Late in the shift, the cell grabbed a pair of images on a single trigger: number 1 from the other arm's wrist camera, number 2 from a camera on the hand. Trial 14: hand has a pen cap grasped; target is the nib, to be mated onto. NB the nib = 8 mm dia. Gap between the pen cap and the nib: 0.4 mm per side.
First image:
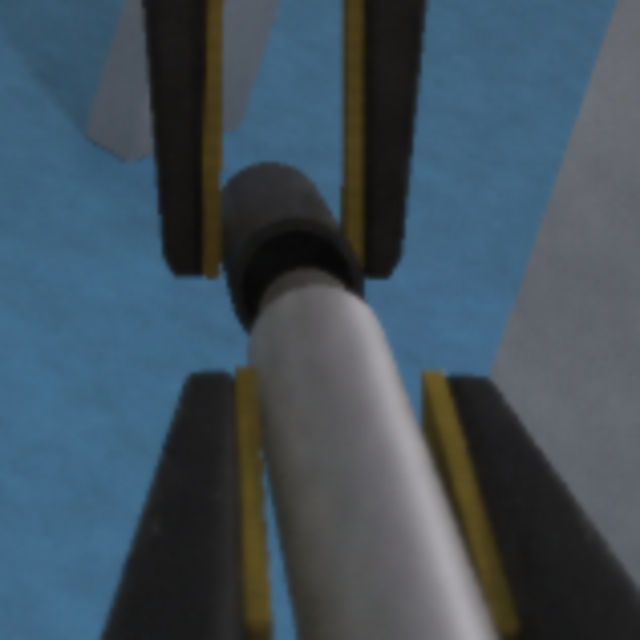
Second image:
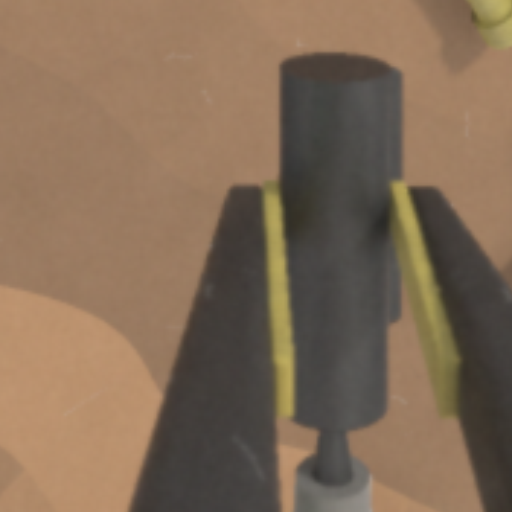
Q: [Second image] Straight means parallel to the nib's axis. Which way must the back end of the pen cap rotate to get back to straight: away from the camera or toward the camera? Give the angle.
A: Toward the camera, 6.8°
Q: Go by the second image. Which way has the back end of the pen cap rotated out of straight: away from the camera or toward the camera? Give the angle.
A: Away from the camera, 6.8°
